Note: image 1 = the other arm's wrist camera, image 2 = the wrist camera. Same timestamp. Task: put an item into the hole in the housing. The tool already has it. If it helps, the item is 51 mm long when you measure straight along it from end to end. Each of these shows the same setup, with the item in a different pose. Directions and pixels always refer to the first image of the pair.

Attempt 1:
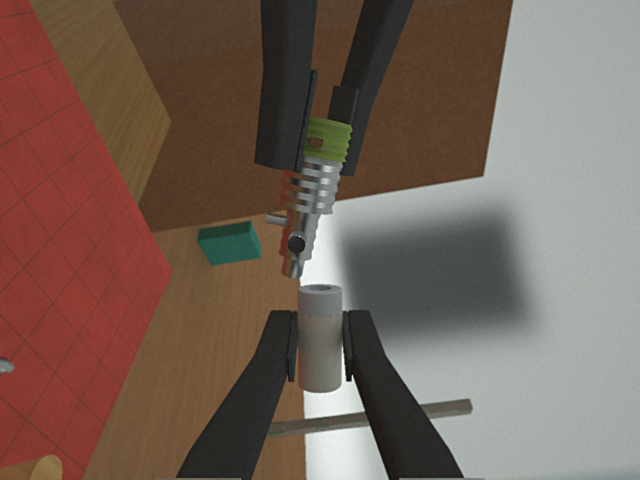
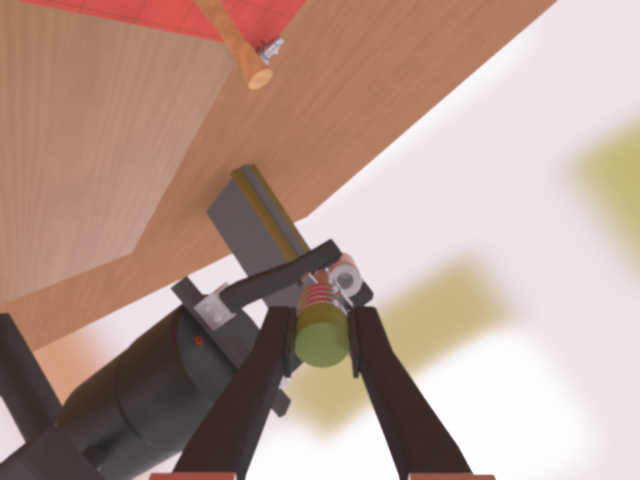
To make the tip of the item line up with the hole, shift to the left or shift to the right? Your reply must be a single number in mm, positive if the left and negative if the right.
-10
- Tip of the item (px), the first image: (291, 274)
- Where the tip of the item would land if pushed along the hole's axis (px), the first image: (291, 292)
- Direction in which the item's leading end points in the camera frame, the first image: [-0.20, 0.95, 0.25]

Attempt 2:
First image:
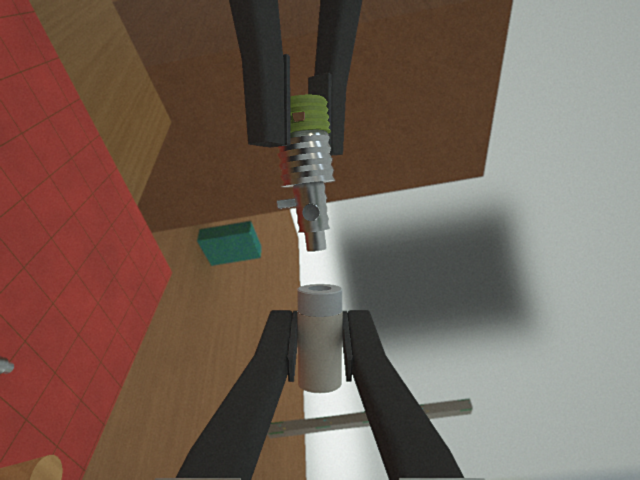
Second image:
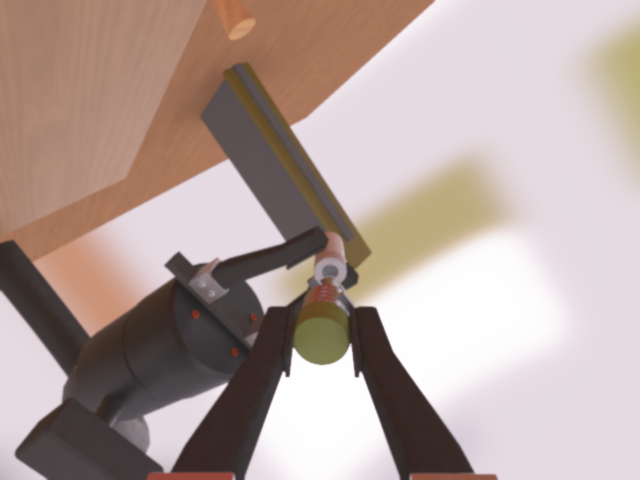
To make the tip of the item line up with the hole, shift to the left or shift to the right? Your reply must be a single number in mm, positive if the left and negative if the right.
-1
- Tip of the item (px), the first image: (316, 250)
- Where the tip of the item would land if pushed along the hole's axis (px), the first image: (316, 287)
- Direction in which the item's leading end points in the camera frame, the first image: [0.12, 0.99, 0.10]

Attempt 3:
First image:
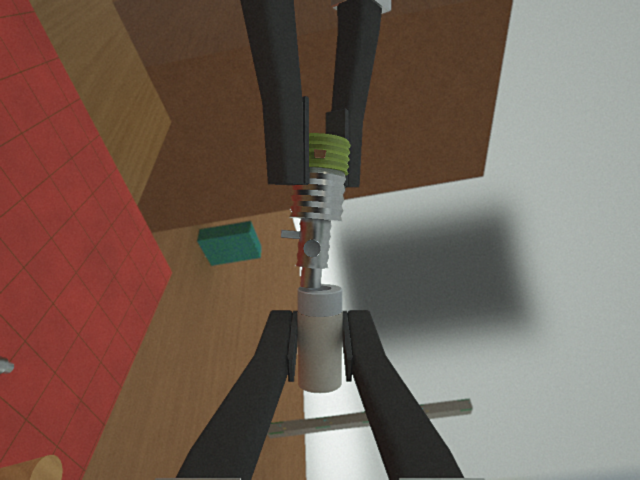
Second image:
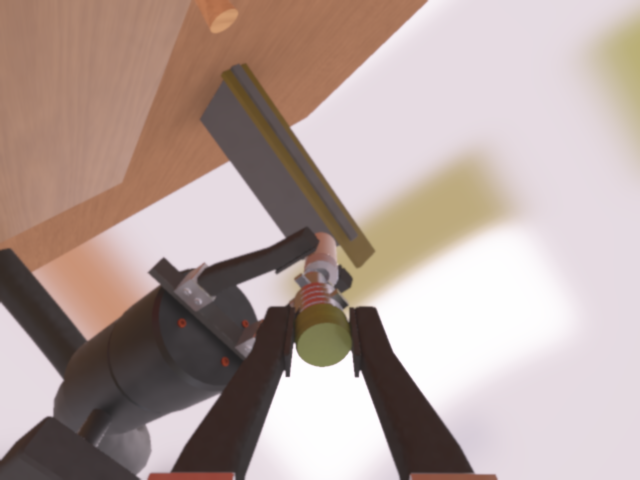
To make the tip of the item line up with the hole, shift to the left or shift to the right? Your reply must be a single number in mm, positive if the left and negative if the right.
-3
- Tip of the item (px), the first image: (310, 286)
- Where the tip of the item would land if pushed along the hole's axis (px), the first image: (310, 289)
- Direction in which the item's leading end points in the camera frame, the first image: [-0.08, 1.00, 0.02]
